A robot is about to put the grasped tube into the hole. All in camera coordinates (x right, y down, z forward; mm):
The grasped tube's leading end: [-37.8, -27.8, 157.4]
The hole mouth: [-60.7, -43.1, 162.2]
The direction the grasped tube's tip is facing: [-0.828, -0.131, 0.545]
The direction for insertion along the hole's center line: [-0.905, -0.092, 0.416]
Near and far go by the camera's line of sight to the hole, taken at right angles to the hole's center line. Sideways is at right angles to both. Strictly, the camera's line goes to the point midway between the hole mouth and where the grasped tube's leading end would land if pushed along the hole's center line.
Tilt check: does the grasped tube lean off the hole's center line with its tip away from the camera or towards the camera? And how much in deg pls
Away, 9°
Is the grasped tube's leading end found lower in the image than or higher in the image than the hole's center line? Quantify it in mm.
Lower, 14.0 mm
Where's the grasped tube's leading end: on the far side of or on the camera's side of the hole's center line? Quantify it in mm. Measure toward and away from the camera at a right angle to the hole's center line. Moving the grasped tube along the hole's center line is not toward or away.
Far side, 2.4 mm
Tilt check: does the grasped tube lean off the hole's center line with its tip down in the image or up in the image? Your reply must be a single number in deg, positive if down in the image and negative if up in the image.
-1
